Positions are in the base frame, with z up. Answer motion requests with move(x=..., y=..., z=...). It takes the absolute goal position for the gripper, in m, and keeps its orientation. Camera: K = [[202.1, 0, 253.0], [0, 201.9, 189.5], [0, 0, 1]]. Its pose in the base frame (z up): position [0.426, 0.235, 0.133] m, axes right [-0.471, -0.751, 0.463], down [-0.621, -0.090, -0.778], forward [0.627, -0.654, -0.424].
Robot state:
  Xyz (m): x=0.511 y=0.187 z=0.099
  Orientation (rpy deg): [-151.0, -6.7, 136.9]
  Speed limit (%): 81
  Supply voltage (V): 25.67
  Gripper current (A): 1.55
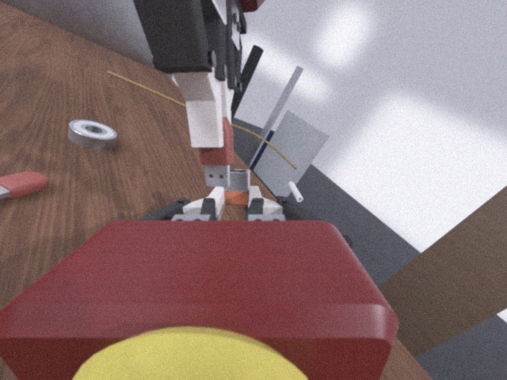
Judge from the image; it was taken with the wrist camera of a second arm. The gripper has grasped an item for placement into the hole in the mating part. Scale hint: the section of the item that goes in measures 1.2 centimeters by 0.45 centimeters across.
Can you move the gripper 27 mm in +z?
move(x=0.511, y=0.187, z=0.126)
